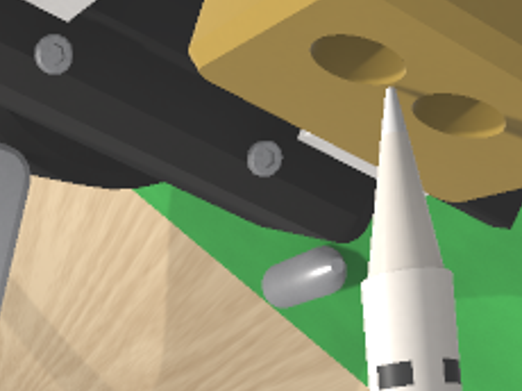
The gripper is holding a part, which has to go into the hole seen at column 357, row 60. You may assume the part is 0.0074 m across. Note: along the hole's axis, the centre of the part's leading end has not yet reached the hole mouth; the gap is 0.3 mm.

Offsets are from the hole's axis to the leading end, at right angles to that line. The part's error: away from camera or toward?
Away from the camera.
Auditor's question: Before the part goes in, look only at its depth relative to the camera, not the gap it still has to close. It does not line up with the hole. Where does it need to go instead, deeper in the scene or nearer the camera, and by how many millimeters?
Nearer the camera, 2.9 mm
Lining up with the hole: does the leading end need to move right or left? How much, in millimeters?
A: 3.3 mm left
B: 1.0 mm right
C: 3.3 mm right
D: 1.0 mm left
A
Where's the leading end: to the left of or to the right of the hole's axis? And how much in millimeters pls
3.3 mm right
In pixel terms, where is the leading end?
(390, 88)
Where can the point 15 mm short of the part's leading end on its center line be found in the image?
(405, 265)
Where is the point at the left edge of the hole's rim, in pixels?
(310, 48)
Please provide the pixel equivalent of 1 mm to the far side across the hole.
5.6
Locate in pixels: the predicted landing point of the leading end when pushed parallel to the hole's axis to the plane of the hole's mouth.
(391, 85)
